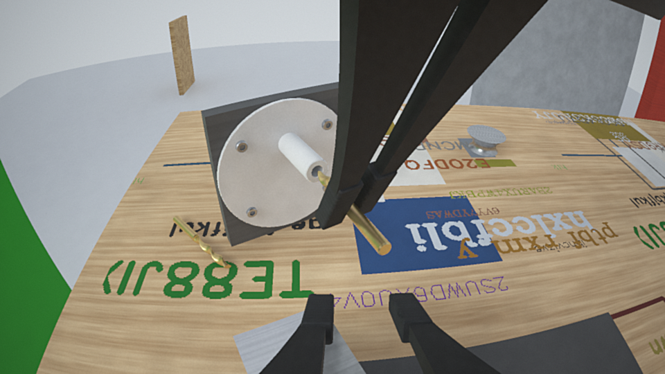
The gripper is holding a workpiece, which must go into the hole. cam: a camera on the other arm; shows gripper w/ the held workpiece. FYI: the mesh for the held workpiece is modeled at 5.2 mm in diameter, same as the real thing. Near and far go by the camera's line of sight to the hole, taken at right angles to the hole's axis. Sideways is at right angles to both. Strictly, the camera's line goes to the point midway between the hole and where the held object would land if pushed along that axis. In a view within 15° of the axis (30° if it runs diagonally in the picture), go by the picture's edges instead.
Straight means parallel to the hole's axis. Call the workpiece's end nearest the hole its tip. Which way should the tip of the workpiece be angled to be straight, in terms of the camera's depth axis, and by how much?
Toward the camera, 11°
